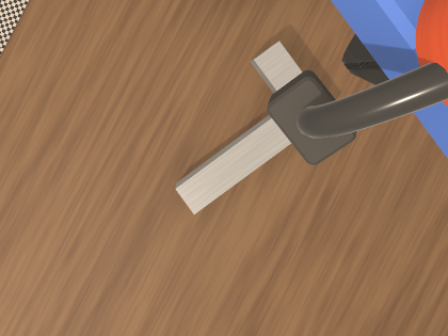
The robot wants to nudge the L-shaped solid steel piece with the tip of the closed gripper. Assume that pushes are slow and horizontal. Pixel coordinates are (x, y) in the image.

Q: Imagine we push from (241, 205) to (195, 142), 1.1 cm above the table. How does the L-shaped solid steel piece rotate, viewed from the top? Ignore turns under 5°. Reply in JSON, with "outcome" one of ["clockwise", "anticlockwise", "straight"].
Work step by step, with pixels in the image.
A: In the image, it goes mostly up.
The center of mass is at (259, 130).
The push's line passes left of the center of mass.
Pushing up, left of the center of mass, turns it clockwise.
Answer: {"outcome": "clockwise"}
